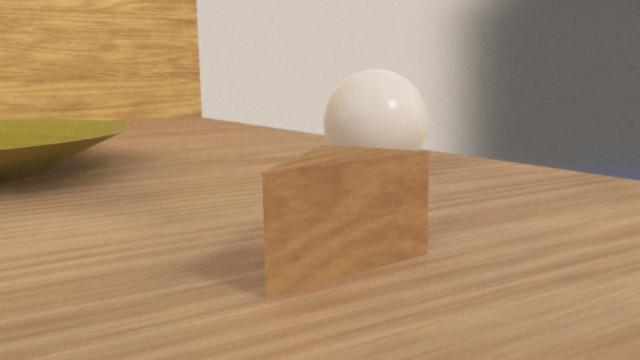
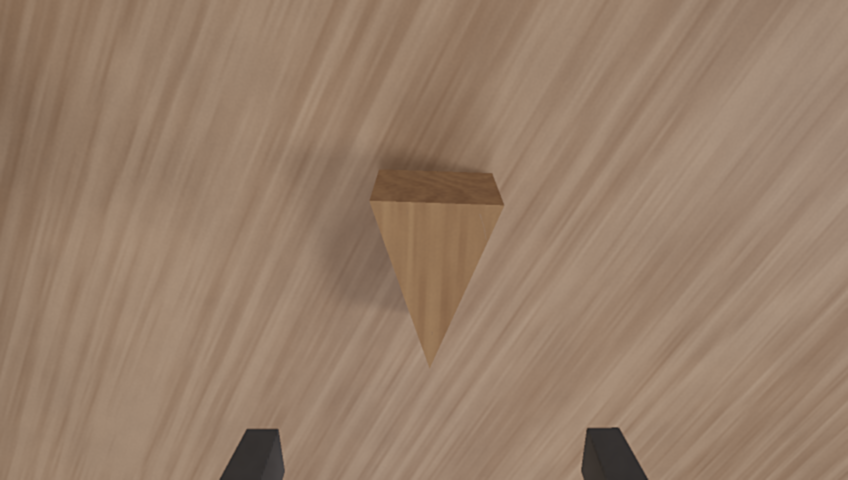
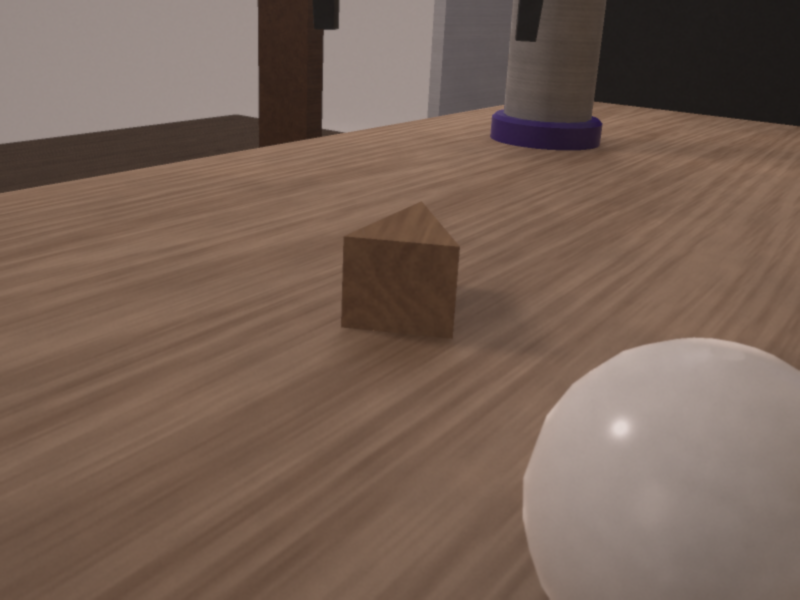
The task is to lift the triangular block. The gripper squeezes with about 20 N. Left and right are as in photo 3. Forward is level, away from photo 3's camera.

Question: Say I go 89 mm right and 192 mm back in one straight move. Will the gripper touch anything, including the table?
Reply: No
